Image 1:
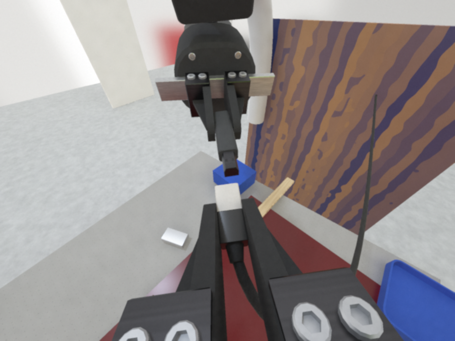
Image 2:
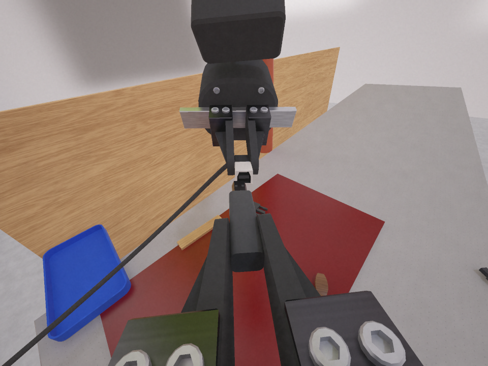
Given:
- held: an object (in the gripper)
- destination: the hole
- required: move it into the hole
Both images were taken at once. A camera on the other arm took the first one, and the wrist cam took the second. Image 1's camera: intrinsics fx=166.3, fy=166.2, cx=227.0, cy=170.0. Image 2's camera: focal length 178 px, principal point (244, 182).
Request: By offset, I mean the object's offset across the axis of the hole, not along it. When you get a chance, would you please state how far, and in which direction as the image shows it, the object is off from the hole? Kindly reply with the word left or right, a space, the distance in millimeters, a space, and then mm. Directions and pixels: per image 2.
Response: left 3.6 mm
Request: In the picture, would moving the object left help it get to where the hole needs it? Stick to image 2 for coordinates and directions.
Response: No
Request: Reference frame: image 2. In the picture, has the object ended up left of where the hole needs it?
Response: Yes
